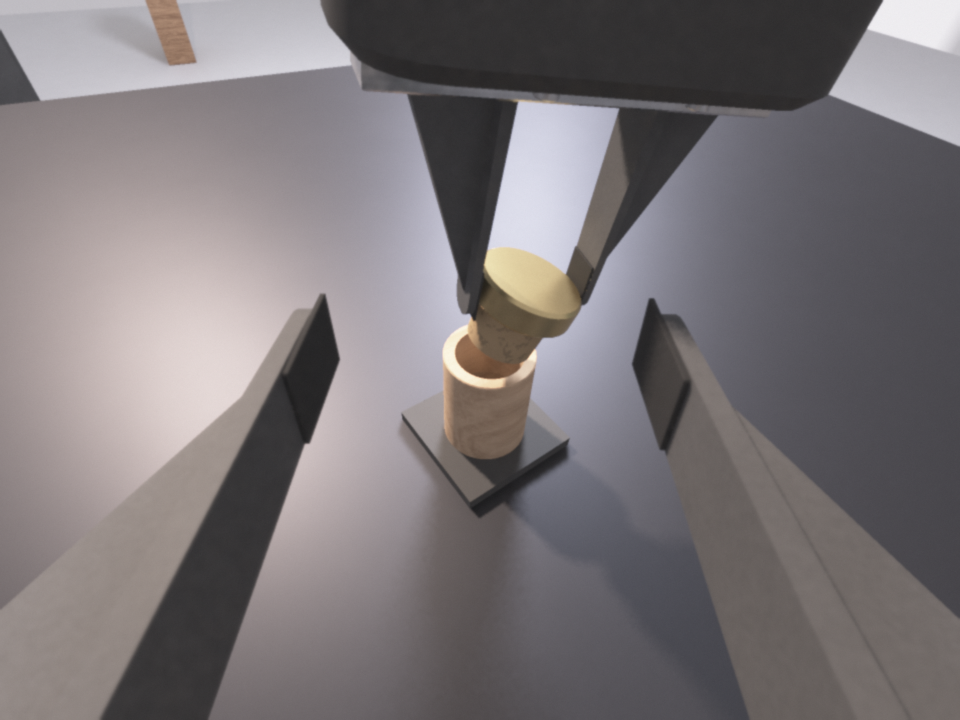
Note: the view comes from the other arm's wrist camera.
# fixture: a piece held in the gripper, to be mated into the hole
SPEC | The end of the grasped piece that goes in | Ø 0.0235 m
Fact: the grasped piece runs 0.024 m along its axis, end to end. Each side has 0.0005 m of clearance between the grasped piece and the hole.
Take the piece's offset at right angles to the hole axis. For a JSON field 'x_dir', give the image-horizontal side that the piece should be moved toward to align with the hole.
left

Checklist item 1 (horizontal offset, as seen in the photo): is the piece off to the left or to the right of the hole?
Right

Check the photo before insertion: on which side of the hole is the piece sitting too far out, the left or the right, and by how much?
The right, 2.8 mm

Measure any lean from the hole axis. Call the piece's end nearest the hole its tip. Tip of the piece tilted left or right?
Left

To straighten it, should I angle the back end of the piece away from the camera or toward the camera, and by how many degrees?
Toward the camera, 7 degrees

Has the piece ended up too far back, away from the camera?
No

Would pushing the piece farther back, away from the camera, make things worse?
No

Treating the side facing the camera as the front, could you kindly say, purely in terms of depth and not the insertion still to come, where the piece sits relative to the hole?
In front of it
